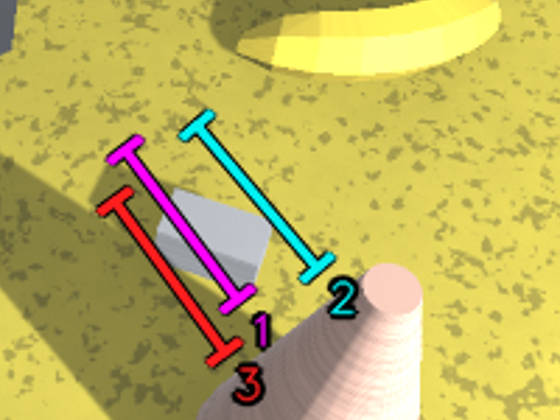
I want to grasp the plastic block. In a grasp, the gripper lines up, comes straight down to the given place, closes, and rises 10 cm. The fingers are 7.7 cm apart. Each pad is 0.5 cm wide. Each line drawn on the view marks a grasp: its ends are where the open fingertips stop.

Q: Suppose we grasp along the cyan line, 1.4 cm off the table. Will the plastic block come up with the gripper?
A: No.
